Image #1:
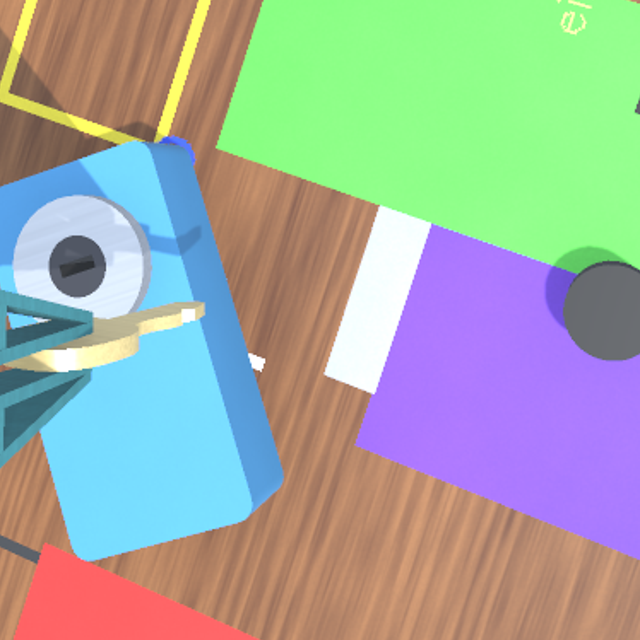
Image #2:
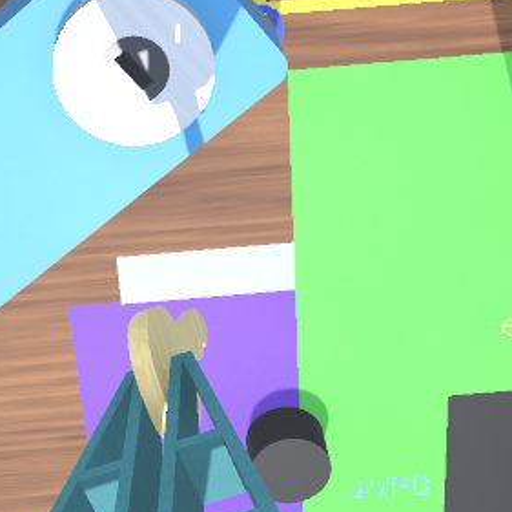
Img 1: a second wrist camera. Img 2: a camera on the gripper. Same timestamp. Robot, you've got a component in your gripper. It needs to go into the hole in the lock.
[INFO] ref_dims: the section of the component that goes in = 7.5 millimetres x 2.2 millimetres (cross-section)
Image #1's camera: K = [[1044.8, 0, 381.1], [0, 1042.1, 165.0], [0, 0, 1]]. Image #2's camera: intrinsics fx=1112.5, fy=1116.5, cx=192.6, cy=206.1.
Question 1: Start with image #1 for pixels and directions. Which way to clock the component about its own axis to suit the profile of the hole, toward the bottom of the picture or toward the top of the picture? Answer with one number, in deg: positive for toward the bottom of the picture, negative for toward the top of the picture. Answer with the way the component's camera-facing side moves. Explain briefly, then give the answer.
Across its tip, its midline runs from (200, 301) to (200, 313)
Matched to the hole, that would run from (198, 301) to (201, 313)
So it's rolled about 19° toward the bottom of the picture
=> -19
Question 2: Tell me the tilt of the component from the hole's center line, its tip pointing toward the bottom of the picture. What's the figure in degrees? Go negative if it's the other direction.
-1
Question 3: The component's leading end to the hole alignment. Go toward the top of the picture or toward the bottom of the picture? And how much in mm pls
up, 12.9 mm
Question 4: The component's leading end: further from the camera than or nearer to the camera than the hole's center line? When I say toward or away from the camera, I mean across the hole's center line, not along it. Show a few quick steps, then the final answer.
Image #1: tip at (200, 307), hole at (77, 266)
Image #2: tip at (199, 324), hole at (133, 70)
Let g be the gap along the axis, d the offset away from image #1's camera, and s the offset downward in image #1
s ≈ 12.9 mm
In image #1 it looks -20.1 mm out along the axis: 0.48 g + 0.88 d - 0.05 s = -20.1
In image #2 it looks 45.5 mm out along the axis: 0.33 g - 0.75 d + 0.57 s = 45.5
Solving: g = 29.2 mm, d = -38.0 mm
=> nearer
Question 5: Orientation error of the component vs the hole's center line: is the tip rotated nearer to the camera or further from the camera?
nearer
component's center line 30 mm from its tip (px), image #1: (68, 343)
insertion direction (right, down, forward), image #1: [0.21, 0.02, 0.98]
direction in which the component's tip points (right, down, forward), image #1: [0.55, -0.07, 0.83]
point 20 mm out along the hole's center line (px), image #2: (133, 108)
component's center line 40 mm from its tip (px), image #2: (151, 393)
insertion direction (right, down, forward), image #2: [-0.04, -0.44, 0.90]
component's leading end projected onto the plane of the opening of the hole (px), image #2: (192, 249)
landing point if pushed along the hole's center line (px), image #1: (252, 292)
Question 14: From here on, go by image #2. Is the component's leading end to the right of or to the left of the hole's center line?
right
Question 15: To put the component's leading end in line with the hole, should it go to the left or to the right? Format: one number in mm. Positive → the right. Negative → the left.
-9.8
